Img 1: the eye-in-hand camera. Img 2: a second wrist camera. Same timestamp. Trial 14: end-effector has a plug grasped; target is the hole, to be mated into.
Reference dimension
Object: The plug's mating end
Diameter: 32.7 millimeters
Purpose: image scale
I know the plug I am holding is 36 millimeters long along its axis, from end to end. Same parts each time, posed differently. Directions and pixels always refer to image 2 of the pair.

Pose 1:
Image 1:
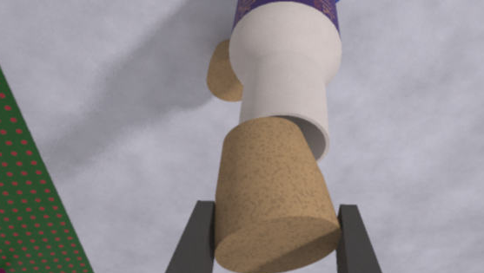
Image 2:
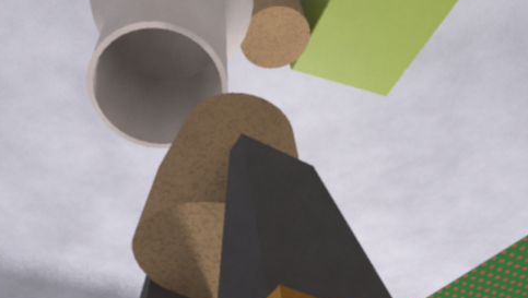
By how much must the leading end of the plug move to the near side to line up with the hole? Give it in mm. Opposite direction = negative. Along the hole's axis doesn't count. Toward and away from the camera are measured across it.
1.8
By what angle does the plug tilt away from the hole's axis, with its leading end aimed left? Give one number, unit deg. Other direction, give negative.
-7
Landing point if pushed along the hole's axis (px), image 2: [236, 102]

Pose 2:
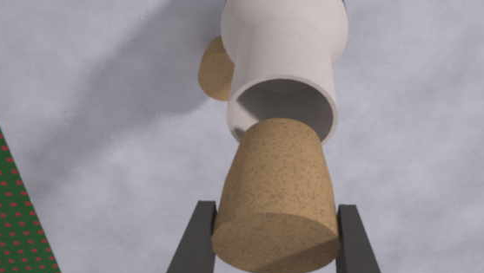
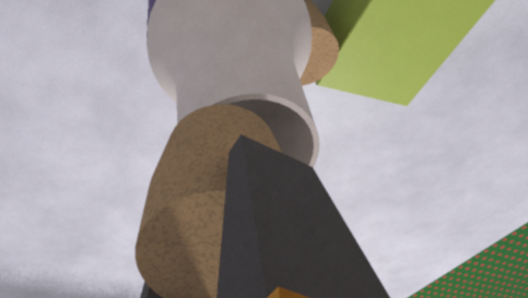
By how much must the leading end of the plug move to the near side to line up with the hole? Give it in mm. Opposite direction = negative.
-5.1
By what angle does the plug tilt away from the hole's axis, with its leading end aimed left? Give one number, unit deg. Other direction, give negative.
-3
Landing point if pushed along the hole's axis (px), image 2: [220, 143]

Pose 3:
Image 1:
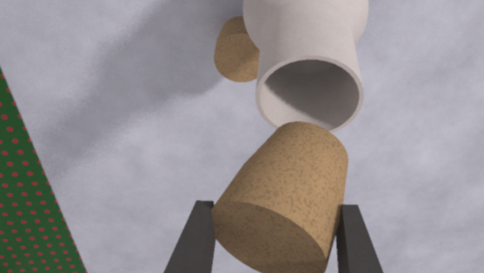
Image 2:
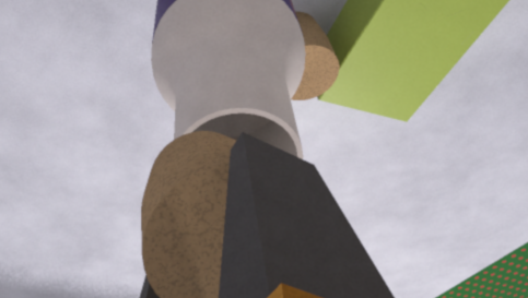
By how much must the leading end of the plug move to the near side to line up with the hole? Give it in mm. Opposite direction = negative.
-5.5
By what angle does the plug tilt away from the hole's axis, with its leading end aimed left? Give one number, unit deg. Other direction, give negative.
10
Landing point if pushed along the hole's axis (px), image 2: [200, 150]

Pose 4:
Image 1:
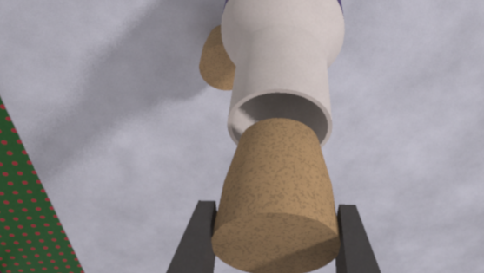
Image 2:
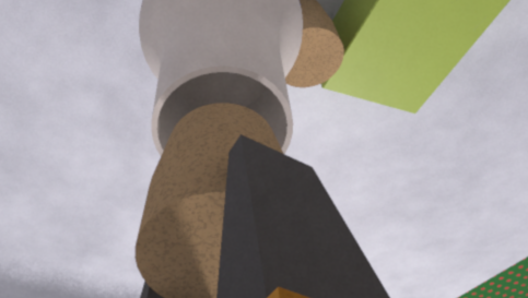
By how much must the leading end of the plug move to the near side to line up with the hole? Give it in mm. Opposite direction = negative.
0.0
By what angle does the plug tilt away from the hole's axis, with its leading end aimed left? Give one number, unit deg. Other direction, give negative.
0
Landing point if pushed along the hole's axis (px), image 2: [222, 131]

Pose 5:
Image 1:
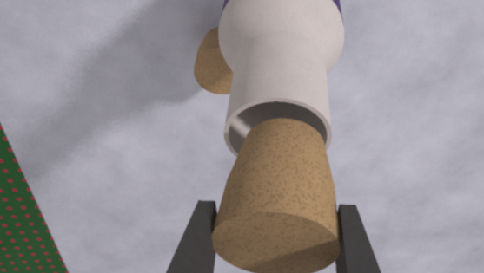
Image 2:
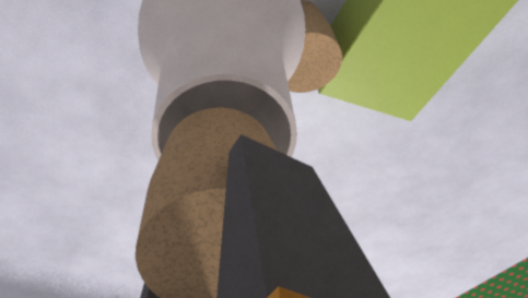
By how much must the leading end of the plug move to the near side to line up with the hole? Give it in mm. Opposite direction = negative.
1.9
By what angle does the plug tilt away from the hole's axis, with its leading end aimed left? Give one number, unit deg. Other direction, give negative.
1
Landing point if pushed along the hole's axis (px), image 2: [218, 146]

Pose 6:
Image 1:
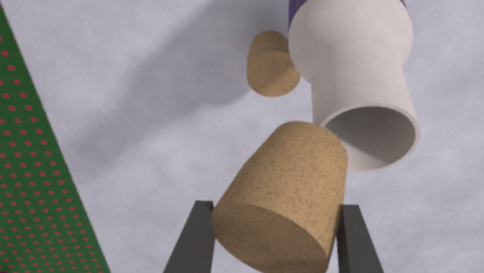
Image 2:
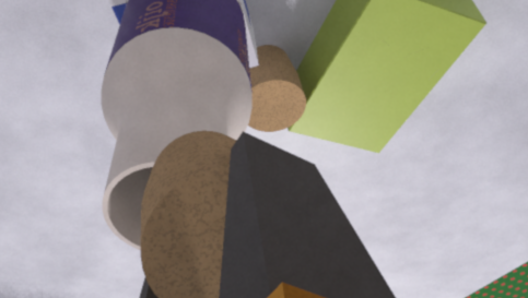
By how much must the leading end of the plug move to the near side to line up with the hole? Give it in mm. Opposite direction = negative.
-18.0
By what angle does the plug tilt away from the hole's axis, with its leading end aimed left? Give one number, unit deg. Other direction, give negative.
8
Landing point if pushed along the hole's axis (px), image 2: [203, 164]
